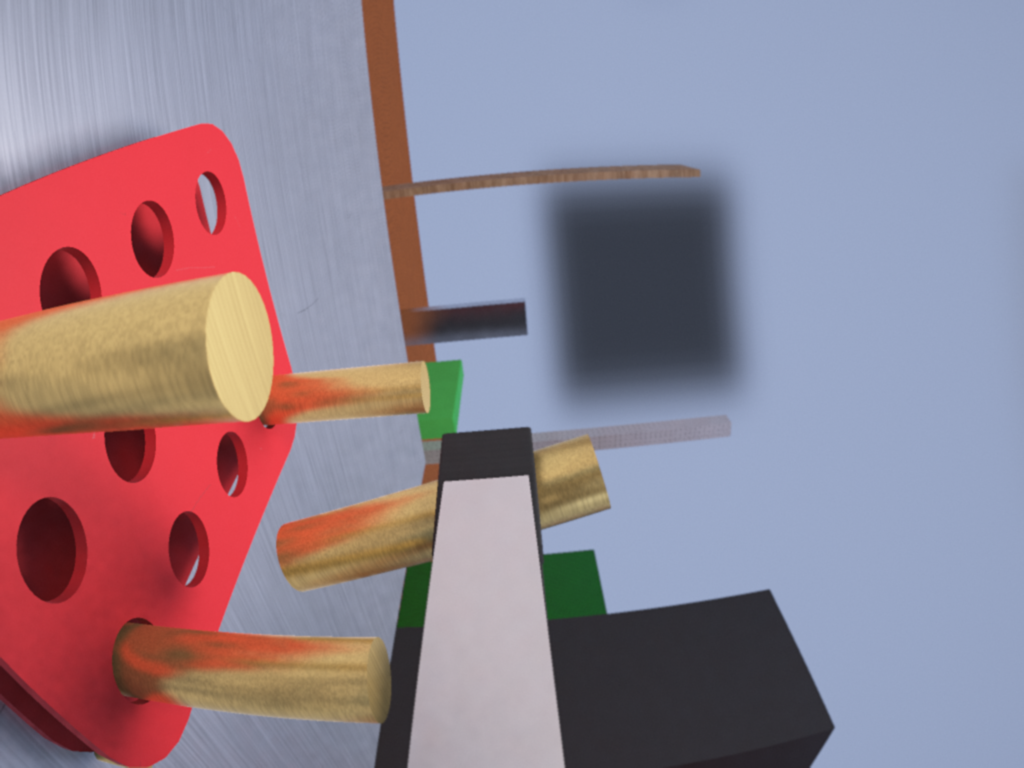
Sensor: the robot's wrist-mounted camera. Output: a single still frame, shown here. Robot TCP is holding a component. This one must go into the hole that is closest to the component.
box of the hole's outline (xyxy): [168, 511, 209, 587]
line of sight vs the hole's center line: 56°
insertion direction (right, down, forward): [-1.00, 0.08, 0.01]
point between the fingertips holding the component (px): x=493, y=481
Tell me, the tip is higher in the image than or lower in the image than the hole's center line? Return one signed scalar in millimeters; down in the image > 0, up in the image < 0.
1.5
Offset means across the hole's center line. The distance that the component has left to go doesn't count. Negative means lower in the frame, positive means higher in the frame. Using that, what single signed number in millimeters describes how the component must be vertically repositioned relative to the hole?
+1.5 mm
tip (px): x=295, y=557
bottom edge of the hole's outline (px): x=191, y=587
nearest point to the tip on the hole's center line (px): x=294, y=550
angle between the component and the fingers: 95°
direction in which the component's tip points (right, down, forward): [-0.95, 0.30, 0.06]
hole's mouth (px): x=190, y=549
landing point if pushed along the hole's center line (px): x=190, y=556
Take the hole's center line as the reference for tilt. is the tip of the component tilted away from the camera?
yes
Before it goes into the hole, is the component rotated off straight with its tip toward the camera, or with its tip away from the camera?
It's rotated with its tip away from the camera.
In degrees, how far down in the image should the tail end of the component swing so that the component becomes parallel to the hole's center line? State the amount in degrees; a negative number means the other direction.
12
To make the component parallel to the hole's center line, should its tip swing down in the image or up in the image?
up
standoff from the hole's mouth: 25.5 mm
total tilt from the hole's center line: 13°
